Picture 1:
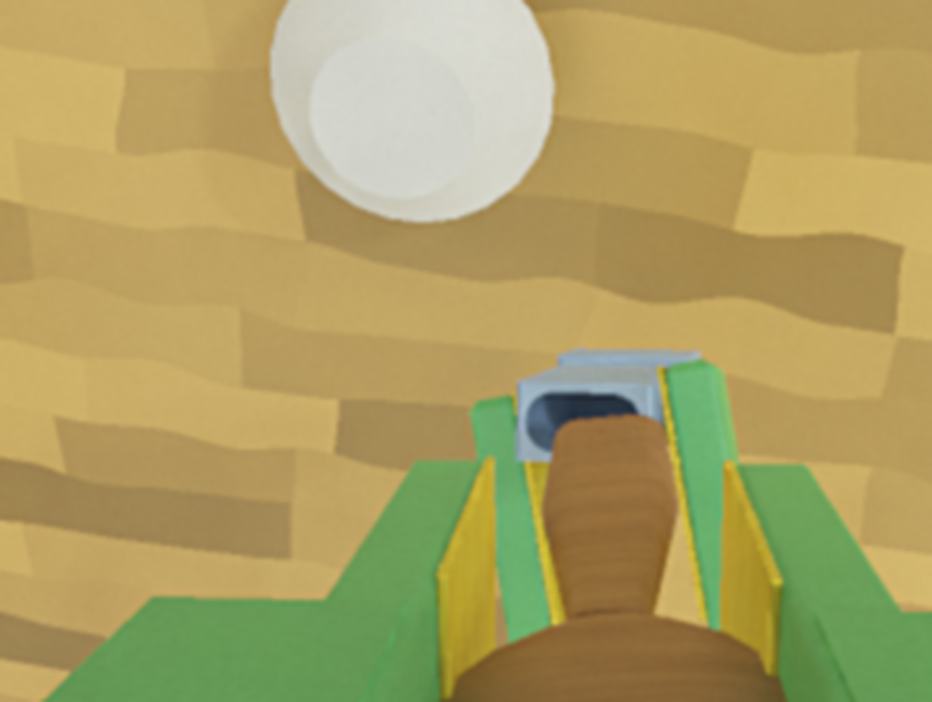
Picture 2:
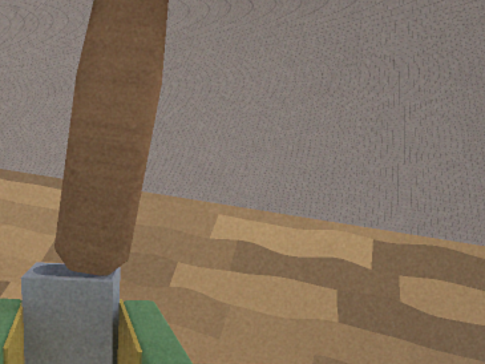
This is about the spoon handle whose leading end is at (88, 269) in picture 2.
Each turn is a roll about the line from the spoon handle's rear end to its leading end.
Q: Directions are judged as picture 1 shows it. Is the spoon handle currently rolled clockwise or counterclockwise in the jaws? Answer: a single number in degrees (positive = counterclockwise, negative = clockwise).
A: 6
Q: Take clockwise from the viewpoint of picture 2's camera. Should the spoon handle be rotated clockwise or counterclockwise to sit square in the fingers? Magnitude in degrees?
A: clockwise, 6 degrees
